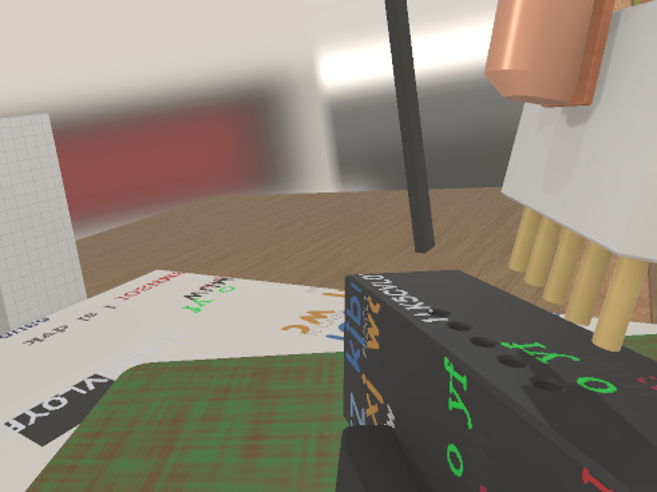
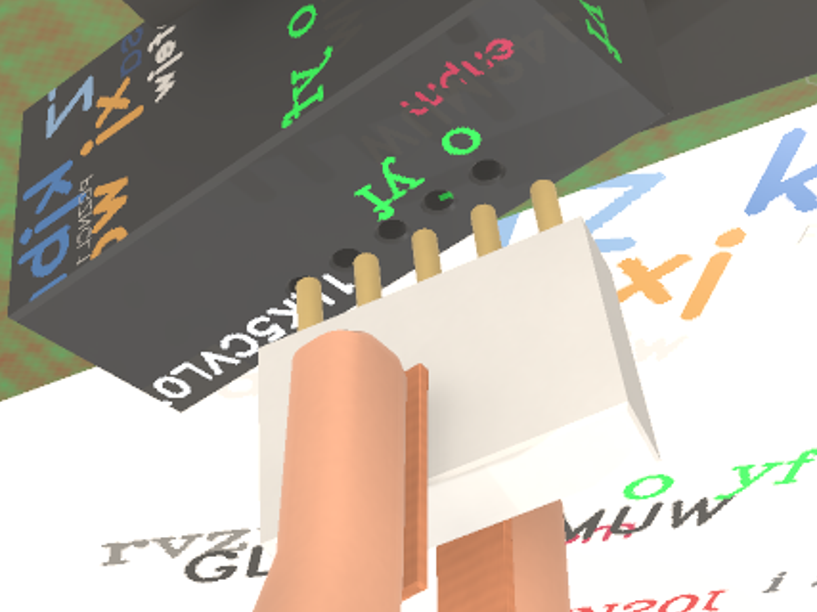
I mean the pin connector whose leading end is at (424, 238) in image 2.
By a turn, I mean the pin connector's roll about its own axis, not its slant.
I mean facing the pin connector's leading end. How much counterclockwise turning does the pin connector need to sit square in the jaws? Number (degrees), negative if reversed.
-15.6
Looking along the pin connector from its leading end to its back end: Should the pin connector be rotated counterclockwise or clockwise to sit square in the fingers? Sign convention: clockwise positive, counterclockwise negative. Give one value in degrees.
15.6
